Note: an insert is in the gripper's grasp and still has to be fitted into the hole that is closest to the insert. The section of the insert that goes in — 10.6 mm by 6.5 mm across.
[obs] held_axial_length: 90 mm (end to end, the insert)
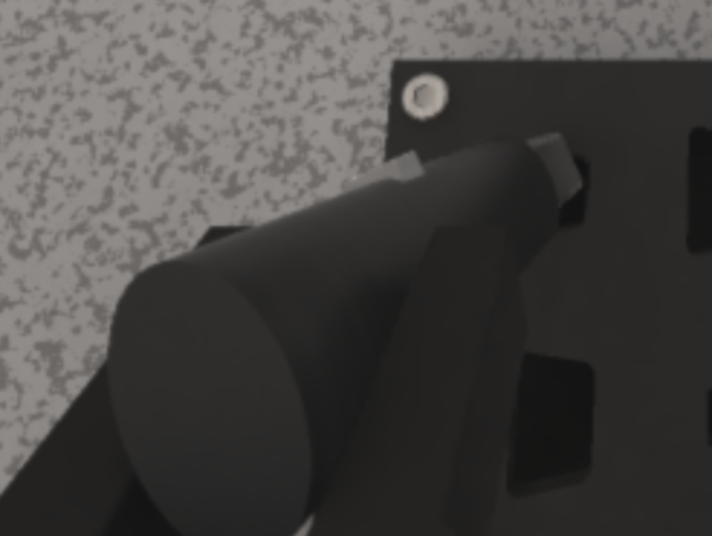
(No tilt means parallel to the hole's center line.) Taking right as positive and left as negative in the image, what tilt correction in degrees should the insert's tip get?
-6.1°
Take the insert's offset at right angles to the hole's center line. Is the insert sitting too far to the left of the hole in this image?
Yes
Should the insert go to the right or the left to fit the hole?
It should go to the right.
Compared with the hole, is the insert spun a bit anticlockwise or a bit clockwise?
anticlockwise
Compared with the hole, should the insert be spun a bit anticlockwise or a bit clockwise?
clockwise
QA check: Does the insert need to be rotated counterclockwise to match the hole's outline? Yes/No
No
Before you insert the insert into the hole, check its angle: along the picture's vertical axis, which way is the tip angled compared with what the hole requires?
Up
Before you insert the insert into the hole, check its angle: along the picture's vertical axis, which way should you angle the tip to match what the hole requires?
Down
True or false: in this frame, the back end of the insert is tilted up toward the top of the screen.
False
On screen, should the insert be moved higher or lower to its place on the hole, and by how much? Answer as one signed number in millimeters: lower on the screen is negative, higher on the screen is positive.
-3 mm
